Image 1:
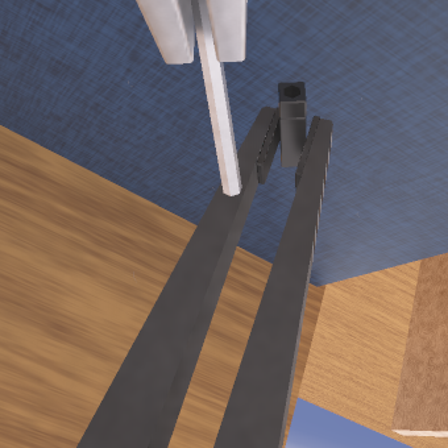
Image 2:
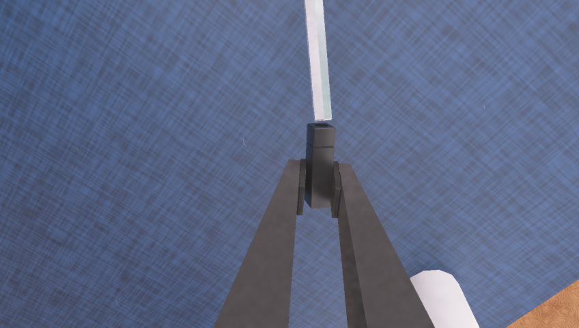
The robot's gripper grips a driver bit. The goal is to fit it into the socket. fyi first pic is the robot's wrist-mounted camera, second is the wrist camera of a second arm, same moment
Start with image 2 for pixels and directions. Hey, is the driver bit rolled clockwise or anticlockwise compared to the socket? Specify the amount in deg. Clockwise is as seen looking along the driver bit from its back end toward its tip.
Clockwise, 11°
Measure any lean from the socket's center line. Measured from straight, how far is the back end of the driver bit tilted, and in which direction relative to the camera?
12°, away from the camera
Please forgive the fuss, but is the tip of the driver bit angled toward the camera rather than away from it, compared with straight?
Yes
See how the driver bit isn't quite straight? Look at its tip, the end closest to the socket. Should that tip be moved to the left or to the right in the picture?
Left
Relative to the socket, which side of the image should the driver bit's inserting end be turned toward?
Left
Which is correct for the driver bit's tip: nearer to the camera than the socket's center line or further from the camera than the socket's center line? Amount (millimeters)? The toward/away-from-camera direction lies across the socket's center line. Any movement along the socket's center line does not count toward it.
Nearer, 44.1 mm
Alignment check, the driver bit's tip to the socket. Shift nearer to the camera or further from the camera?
Further
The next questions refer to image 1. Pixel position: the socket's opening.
[292, 91]
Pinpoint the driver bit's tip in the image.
[232, 190]
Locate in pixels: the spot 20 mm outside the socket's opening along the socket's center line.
[291, 36]
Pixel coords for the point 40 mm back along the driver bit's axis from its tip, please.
[206, 30]
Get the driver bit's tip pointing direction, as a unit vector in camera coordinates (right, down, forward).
[0.08, 0.82, 0.56]
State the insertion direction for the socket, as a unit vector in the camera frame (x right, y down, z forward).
[0.02, 0.67, 0.75]
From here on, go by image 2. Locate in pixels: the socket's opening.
[321, 125]
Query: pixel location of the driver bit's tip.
[322, 120]
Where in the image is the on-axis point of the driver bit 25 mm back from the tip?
[313, 4]
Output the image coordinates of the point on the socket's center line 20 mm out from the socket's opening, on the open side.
[324, 64]
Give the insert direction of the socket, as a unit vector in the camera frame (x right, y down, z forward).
[-0.03, 0.95, 0.30]
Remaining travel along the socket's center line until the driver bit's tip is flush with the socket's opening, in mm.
10.5 mm
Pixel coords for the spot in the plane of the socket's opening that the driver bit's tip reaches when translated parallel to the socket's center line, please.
[320, 165]
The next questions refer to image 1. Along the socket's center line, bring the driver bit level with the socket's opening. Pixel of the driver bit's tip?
[236, 217]
